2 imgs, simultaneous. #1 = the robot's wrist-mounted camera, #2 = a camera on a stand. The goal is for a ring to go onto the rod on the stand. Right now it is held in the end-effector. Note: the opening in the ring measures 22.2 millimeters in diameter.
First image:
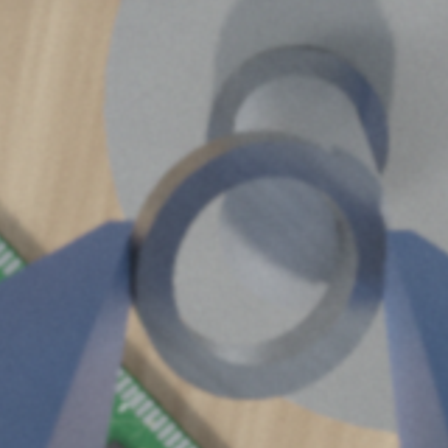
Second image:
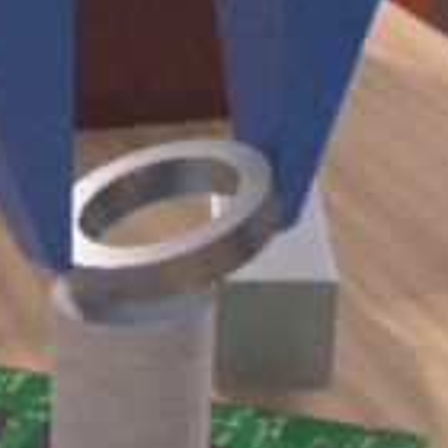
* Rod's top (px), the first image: (305, 226)
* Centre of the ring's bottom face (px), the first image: (251, 254)
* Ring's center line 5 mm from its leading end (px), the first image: (264, 268)
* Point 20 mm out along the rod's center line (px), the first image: (309, 281)
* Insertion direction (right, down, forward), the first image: [0.00, -0.08, 1.00]
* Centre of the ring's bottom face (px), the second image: (169, 239)
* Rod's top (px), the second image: (132, 293)
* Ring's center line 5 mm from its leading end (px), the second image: (159, 207)
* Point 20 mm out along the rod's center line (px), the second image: (134, 150)
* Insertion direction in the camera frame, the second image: [0.02, 0.89, 0.46]
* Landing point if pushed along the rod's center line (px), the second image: (168, 280)
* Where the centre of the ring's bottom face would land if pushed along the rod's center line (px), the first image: (252, 239)
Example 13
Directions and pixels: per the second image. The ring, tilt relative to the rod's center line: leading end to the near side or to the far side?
Far side
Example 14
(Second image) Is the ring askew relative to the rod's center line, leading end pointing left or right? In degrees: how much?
16° right
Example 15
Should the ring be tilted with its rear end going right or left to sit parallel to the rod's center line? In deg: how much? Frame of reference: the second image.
16° right
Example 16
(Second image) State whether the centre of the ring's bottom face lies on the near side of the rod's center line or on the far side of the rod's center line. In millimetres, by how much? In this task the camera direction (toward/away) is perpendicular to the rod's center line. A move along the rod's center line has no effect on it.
4.8 mm to the far side
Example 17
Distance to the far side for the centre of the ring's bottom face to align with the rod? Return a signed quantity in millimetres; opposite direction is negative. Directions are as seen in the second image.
-4.8
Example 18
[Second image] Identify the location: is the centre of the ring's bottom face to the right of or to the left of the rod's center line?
Right
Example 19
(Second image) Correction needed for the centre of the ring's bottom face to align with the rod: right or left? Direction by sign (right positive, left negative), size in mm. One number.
-4.8
